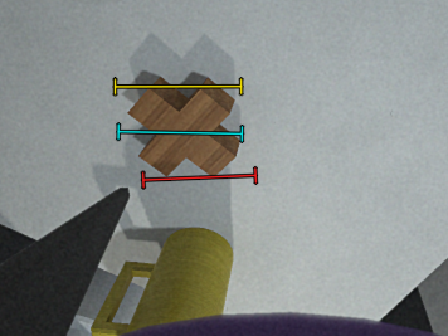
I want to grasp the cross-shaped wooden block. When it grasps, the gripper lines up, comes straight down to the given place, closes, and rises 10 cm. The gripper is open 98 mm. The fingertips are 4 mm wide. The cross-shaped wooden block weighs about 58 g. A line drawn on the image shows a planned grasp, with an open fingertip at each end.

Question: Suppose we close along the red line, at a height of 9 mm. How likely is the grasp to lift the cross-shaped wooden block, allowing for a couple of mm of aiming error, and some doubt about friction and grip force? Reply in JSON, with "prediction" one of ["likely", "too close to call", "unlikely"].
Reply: {"prediction": "unlikely"}
